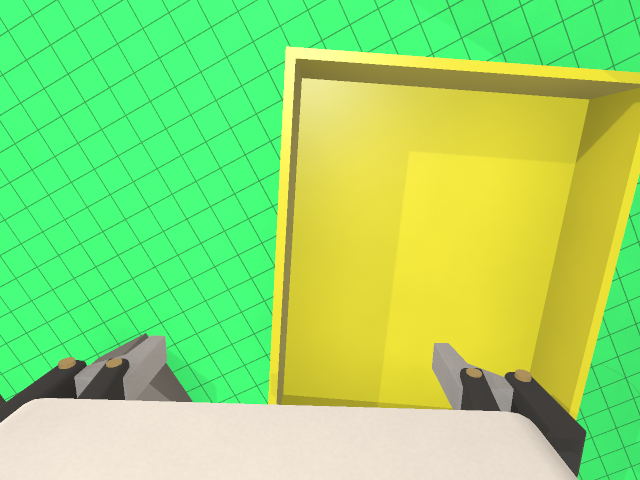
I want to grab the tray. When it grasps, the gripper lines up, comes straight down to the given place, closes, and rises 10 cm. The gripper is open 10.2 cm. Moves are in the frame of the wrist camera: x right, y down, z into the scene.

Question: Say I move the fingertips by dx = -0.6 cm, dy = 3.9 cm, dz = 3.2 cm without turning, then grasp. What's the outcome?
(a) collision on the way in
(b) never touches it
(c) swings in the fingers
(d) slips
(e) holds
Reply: b

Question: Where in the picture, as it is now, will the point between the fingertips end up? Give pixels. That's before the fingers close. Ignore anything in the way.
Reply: (289, 413)

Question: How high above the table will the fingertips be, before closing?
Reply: 4.2 cm

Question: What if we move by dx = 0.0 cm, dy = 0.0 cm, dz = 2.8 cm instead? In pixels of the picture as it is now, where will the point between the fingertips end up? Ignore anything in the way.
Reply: (302, 333)

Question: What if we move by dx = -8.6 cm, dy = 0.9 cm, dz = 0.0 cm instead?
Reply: (72, 376)
